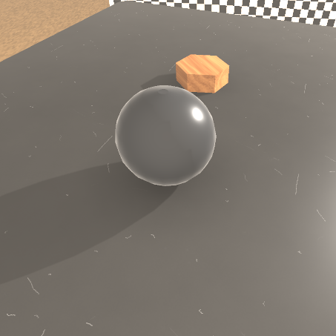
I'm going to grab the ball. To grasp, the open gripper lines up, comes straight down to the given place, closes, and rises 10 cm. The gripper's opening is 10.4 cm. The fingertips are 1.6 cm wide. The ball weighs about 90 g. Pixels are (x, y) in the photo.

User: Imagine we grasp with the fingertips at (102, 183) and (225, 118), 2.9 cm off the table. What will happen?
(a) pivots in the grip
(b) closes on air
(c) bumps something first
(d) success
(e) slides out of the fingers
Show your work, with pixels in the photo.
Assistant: Way in: clear.
The fingers overlap it by 3.7 cm from their tips.
Width at the pads: 6.5 cm
Once gripped, the pads press on it head-on.
Weight: about 90 g
Center of mass: (166, 136), 0.7 cm horizontally from the middle of where it's gripped
The pads can hold that.
Answer: d
